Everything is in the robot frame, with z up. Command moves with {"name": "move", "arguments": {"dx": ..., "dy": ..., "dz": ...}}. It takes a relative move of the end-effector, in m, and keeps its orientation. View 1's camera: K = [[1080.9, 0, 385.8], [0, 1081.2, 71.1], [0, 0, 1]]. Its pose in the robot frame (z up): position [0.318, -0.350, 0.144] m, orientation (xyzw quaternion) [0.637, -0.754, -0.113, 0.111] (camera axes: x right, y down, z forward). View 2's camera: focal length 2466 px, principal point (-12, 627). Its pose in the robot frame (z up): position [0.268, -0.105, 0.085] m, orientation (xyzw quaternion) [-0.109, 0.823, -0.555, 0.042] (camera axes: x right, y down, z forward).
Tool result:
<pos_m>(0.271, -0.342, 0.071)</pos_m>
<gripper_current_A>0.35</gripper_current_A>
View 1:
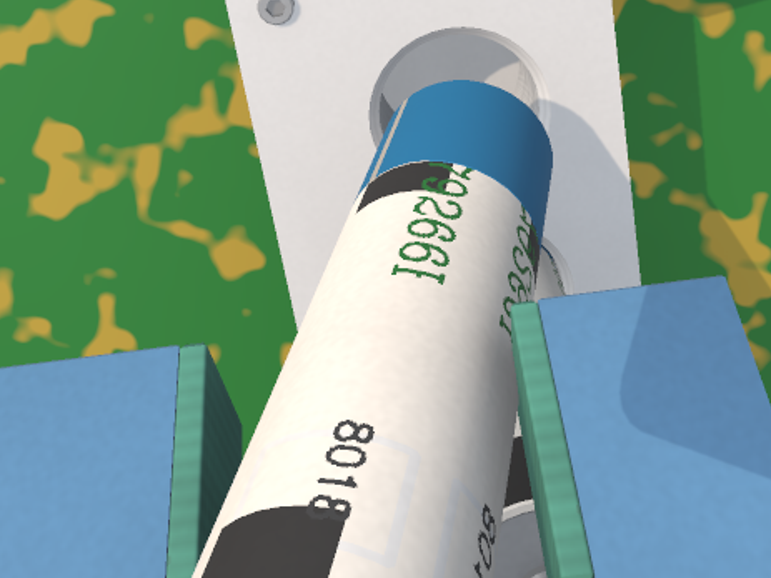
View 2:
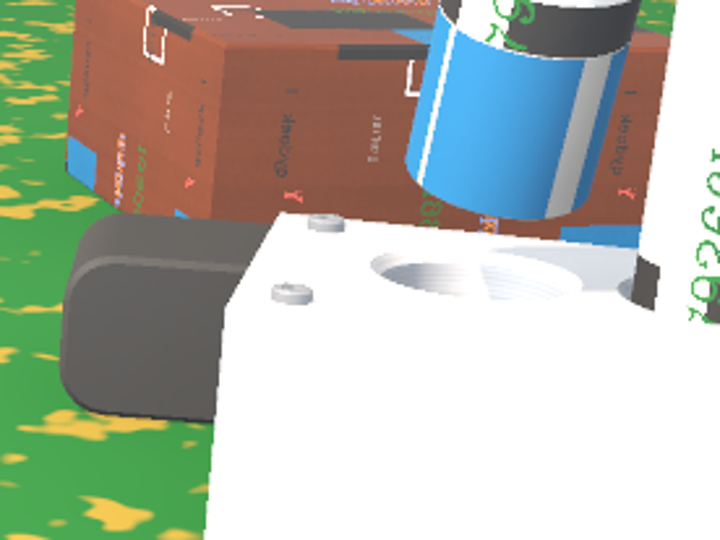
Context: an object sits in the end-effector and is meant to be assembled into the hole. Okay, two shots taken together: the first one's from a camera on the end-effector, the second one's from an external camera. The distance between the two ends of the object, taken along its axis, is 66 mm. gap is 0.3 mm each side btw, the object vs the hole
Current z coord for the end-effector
0.071 m

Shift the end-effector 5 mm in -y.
{"name": "move", "arguments": {"dx": 0.000, "dy": -0.005, "dz": 0.000}}

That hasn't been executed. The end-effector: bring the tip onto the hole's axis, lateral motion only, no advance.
{"name": "move", "arguments": {"dx": 0.001, "dy": 0.000, "dz": 0.000}}
